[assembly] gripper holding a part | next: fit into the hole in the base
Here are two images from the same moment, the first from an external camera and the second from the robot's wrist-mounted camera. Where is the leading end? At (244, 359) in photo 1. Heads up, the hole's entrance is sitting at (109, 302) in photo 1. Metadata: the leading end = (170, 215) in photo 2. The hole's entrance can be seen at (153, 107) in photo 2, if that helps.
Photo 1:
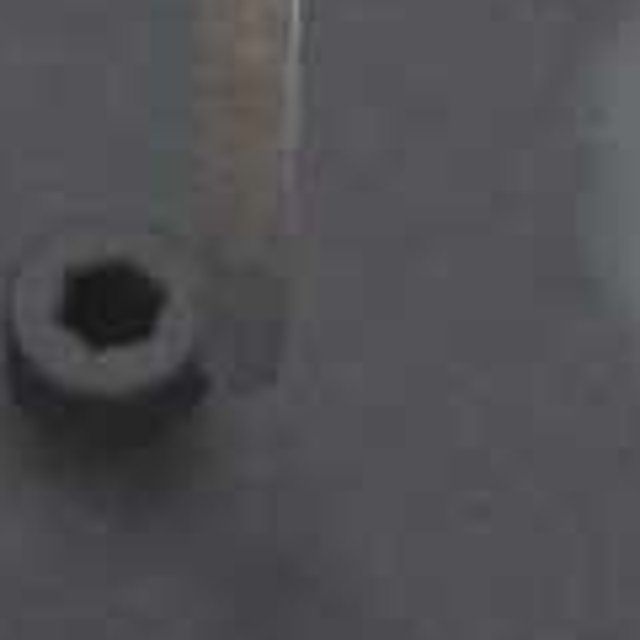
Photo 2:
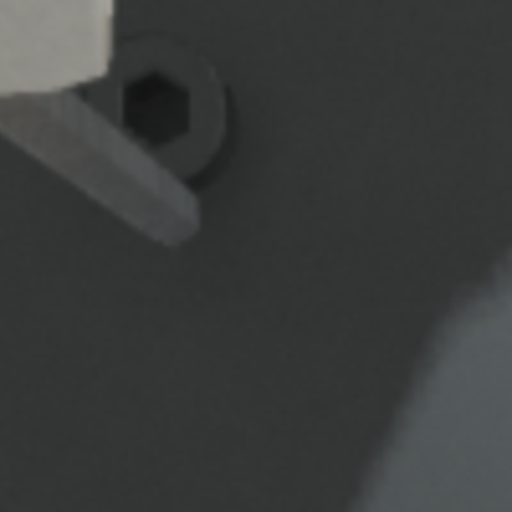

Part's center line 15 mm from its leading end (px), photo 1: (246, 195)
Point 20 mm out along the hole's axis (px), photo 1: (105, 74)
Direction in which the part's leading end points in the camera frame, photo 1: [0.00, 0.45, 0.89]
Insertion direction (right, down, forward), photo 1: [0.00, 0.46, 0.89]
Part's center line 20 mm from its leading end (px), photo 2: (102, 162)
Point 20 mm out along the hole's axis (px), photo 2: (86, 38)
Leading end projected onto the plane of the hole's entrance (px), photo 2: (175, 219)
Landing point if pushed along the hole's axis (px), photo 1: (244, 377)
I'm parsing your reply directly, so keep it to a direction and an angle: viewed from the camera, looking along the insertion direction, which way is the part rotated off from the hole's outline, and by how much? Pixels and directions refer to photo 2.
counterclockwise 7°
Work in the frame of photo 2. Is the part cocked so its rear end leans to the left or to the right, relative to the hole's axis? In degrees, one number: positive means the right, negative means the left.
-1
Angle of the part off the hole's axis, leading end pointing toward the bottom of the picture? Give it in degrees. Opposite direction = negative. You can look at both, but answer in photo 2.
-1
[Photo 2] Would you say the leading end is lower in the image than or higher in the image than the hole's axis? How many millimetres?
7.8 mm lower
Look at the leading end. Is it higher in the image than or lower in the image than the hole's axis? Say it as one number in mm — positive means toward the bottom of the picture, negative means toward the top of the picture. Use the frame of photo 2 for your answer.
7.8
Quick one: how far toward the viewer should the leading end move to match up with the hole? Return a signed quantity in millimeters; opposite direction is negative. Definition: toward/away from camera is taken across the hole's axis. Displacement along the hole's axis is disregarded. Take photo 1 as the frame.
-4.3
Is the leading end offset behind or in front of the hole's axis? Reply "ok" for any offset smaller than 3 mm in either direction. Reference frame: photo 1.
In front
